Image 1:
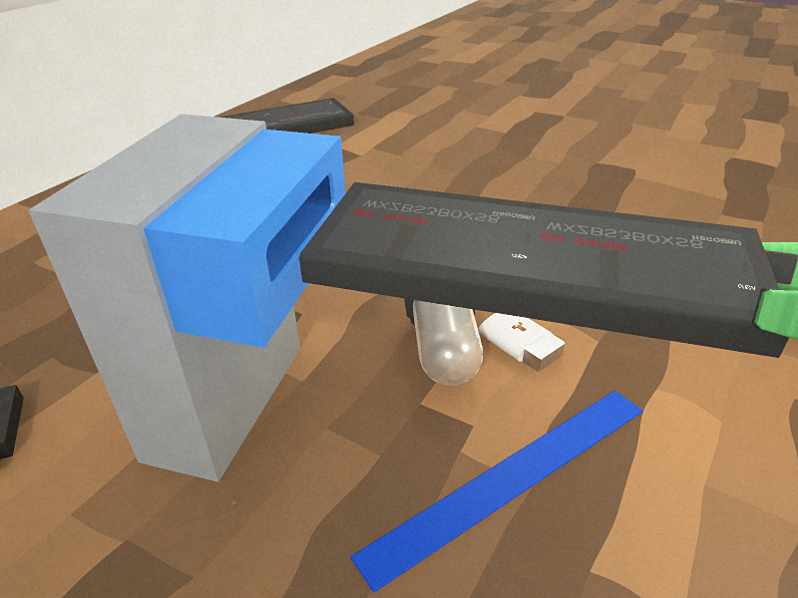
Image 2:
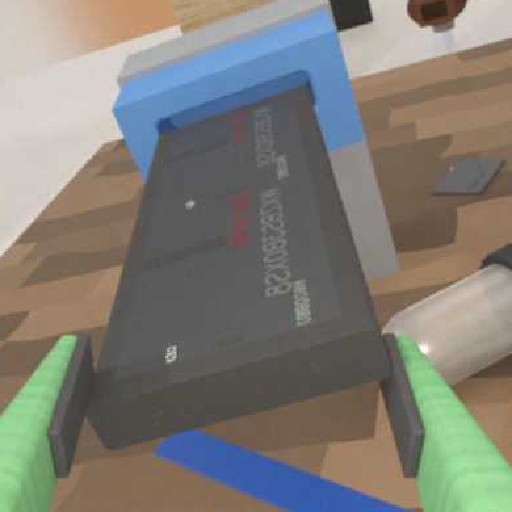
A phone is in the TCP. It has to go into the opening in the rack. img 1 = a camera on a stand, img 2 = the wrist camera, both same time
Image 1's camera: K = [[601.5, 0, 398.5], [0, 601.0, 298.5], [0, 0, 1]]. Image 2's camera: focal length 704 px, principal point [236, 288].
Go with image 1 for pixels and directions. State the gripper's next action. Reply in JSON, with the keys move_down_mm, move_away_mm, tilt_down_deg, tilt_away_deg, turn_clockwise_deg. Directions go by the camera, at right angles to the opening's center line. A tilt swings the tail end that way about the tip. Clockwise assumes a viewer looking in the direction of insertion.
{"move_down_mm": 0.0, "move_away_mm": 0.0, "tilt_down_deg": 0, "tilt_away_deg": 0, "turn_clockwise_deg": 0}
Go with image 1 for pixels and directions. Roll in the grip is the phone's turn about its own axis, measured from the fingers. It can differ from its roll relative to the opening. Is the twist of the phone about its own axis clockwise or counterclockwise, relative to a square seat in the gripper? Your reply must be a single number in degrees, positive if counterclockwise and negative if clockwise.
19
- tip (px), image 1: [331, 228]
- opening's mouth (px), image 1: [304, 224]
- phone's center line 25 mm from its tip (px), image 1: [405, 238]
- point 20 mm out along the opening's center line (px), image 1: [362, 232]
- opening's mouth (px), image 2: [235, 116]
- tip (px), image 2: [235, 125]
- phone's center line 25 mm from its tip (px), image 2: [235, 154]
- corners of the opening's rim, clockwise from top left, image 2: [153, 124], [307, 70], [318, 108], [168, 159]
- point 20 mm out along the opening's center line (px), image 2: [235, 137]
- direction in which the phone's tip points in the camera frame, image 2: [0.00, -0.53, 0.85]
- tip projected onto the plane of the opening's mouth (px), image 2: [235, 116]
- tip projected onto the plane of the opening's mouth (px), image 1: [304, 224]
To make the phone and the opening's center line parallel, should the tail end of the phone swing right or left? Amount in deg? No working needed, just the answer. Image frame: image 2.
0°
